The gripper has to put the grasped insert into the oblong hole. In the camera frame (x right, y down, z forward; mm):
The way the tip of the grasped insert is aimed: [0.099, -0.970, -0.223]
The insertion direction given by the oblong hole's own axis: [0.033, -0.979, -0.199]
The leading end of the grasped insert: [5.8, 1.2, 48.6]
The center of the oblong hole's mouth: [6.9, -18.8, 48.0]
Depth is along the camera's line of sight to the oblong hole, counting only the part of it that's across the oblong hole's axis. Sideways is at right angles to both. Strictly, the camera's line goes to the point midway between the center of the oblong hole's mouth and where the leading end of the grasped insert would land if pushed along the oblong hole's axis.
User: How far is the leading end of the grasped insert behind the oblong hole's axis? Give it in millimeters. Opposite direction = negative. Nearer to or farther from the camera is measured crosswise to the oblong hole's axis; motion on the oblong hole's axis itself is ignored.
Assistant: -3.4

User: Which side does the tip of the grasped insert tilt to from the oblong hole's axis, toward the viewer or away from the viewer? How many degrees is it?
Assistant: toward, 1°

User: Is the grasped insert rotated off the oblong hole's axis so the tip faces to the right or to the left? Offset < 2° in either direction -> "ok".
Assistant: right
